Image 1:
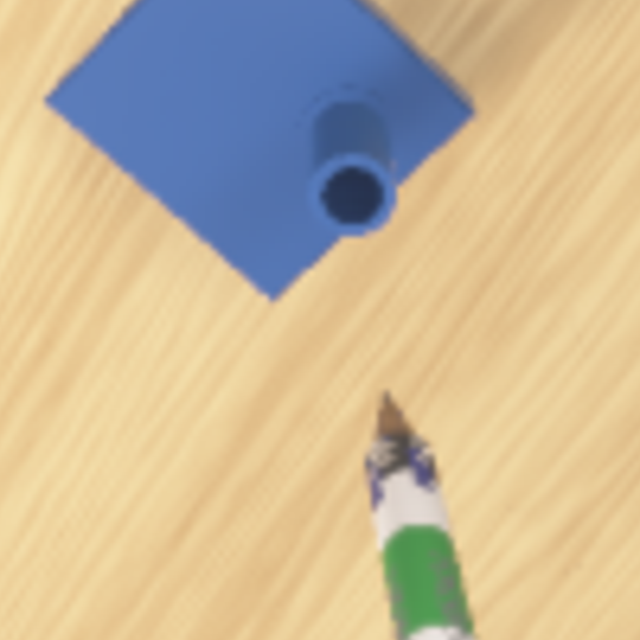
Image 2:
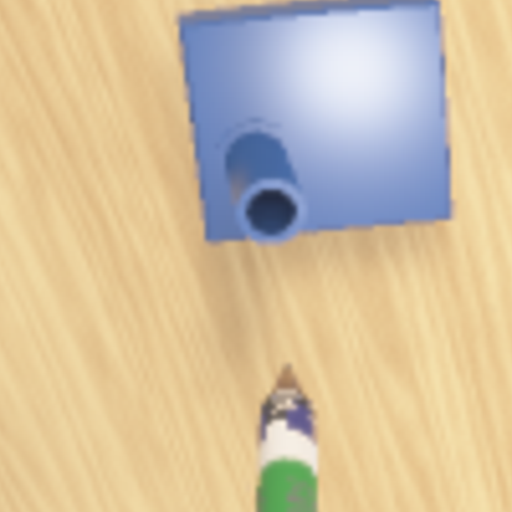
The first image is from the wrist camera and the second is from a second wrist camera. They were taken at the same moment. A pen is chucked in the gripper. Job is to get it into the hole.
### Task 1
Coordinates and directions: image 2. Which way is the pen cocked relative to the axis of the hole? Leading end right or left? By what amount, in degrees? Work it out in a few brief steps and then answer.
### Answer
Leading end at [287, 364]
30 mm back along its center line: [287, 466]
If it were straight, that would be at [310, 466]
The difference has a component of 22.6 px left
At about 8.22 px/mm, that's 22.6 / 8.22 = 2.7 mm
Its rear end leans asin(2.7 / 30) = 5° that way, so its leading end points right
Final answer: Right, 5°
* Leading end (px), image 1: [385, 393]
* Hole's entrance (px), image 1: [352, 196]
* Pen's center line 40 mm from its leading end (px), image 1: [425, 589]
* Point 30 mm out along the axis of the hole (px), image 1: [356, 261]
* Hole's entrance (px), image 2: [271, 212]
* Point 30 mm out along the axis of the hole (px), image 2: [287, 268]
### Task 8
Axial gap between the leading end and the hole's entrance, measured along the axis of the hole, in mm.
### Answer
Unclear at this size: about 46 to 73 mm. A closer look would settle it.
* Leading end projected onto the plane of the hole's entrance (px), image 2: [250, 213]
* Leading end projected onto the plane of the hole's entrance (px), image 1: [370, 214]
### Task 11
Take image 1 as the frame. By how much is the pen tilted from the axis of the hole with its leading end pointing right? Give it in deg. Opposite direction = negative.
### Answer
-3
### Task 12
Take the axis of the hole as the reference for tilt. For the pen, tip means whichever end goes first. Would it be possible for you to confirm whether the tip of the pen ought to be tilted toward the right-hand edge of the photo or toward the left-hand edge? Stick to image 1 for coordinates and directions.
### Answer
It ought to be tilted toward the right-hand edge.
